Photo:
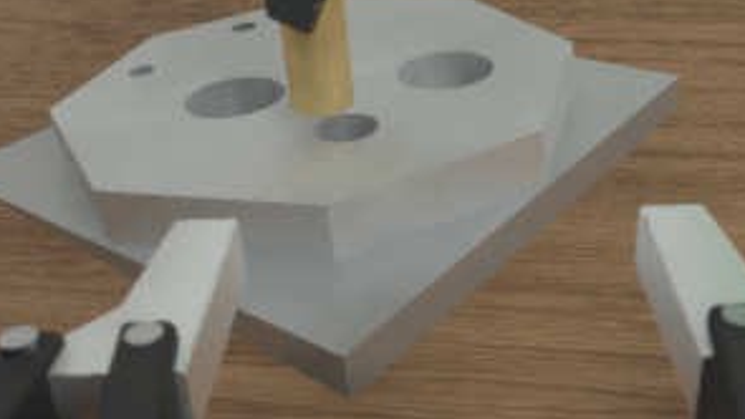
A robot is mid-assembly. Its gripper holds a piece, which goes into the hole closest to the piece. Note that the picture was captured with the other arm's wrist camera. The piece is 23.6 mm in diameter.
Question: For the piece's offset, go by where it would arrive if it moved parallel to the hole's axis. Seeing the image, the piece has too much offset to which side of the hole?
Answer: The left
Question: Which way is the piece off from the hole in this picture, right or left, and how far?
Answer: Left, 7.4 mm
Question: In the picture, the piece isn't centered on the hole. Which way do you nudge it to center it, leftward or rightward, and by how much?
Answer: Rightward, 7.4 mm
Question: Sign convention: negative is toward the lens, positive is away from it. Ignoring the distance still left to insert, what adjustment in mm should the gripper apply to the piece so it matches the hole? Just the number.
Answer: -5.9
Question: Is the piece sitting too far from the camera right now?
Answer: Yes
